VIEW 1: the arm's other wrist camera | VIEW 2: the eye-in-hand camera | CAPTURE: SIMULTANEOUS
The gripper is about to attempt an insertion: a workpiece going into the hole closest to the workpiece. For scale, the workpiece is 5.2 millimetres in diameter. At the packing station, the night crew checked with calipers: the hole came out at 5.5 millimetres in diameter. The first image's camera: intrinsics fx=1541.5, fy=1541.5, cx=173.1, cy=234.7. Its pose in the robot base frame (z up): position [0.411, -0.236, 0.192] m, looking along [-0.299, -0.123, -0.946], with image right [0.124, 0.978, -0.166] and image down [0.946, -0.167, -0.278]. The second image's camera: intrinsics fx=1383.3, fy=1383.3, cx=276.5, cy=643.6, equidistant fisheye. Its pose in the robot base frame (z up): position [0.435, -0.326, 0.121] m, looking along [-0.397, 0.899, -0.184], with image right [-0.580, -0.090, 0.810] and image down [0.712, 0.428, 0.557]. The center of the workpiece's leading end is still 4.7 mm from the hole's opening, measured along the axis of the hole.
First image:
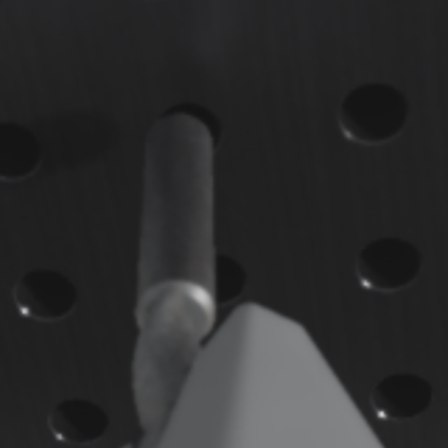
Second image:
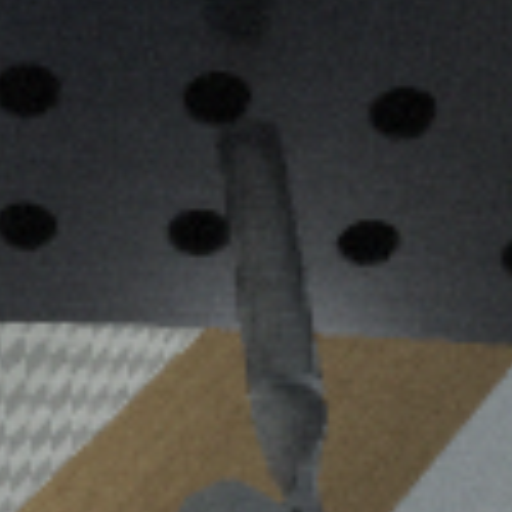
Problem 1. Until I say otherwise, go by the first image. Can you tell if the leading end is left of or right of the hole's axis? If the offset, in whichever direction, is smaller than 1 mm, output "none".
none

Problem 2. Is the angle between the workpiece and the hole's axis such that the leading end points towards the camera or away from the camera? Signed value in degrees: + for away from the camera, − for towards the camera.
5

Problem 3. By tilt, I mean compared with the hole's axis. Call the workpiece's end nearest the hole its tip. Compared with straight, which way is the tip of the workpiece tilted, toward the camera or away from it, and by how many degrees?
Away from the camera, 5°

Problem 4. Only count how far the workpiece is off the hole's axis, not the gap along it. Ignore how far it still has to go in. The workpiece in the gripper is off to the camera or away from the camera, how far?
To the camera, 2 mm.
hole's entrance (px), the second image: [217, 99]
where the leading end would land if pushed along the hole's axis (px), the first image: [182, 109]
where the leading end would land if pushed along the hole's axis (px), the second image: [245, 100]
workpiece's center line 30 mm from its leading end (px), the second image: [295, 454]
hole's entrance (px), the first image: [187, 133]

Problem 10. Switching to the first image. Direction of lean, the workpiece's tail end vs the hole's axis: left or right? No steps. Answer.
right

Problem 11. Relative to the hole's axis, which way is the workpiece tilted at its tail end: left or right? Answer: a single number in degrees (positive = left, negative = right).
-3
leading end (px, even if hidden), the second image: [247, 137]
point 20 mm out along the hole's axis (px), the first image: [171, 278]
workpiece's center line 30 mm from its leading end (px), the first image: [174, 357]
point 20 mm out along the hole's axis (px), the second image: [224, 273]
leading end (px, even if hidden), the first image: [178, 139]
